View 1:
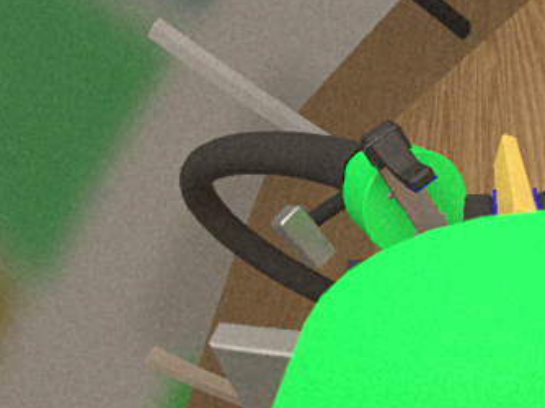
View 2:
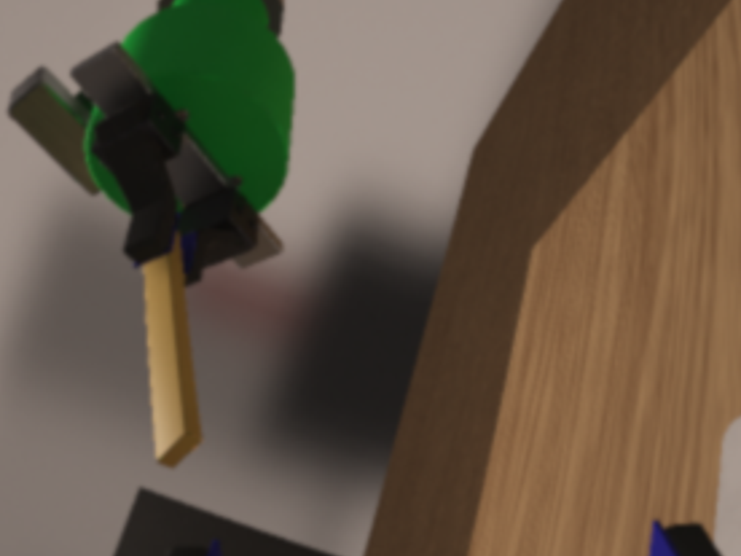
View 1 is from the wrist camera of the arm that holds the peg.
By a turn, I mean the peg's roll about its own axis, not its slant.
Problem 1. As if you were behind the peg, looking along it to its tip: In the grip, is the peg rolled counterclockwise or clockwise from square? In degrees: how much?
18° clockwise
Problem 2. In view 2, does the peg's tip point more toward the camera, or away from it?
toward
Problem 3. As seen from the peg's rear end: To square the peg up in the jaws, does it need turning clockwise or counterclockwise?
counterclockwise
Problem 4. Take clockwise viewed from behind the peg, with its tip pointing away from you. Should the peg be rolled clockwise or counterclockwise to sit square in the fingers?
counterclockwise
